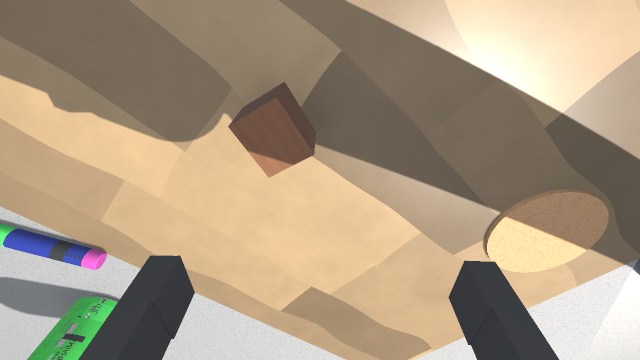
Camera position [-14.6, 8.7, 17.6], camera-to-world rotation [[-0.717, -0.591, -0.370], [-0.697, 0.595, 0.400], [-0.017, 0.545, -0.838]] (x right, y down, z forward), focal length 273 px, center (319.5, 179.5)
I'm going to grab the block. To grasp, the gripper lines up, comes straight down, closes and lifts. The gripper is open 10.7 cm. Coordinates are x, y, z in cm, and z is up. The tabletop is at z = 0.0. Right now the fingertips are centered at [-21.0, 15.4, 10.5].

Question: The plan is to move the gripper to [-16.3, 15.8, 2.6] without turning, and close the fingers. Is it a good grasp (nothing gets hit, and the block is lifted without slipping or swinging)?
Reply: Yes.

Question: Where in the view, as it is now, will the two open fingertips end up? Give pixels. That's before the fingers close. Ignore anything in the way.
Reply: [170, 128] and [352, 130]

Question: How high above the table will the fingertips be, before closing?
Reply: 2.6 cm
